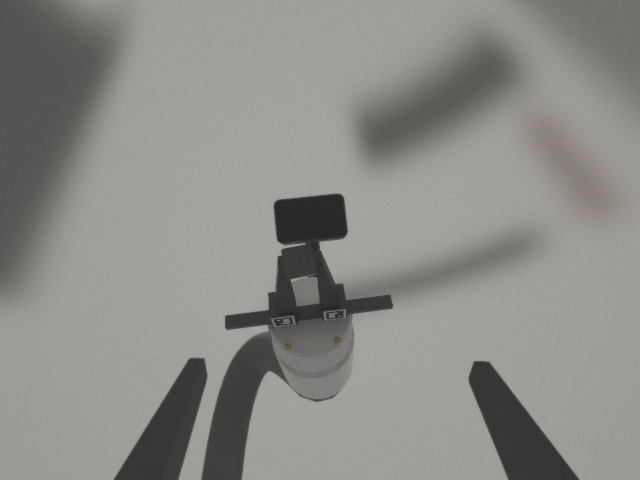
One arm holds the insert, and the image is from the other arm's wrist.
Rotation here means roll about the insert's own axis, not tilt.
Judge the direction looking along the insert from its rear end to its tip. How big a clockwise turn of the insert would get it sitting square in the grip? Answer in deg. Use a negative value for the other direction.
-4
